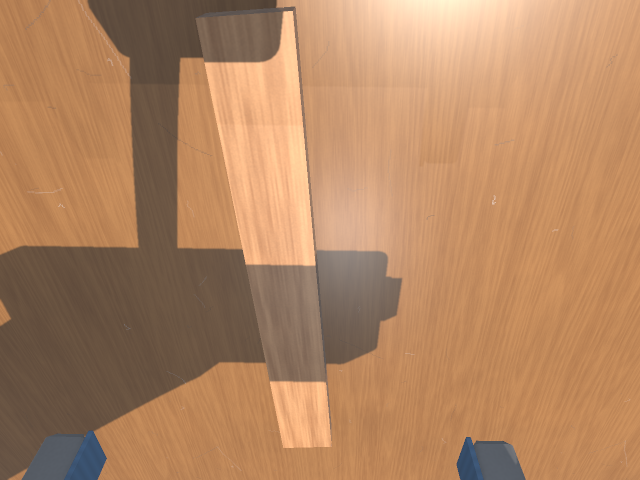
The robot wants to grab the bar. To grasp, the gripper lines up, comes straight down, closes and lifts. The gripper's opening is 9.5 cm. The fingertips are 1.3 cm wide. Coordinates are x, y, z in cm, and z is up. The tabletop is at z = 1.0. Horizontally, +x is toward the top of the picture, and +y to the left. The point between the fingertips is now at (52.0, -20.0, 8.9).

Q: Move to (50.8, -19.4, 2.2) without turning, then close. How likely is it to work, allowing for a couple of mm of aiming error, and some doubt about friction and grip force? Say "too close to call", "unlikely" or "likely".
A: too close to call
